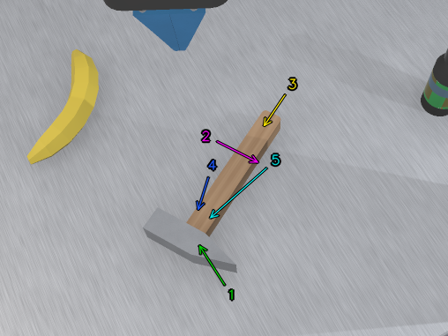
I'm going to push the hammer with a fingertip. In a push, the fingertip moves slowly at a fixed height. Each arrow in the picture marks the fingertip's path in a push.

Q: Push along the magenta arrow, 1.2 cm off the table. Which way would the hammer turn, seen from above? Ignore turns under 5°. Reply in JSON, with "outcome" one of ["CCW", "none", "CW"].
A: {"outcome": "CW"}

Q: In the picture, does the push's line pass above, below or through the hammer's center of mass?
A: Above it
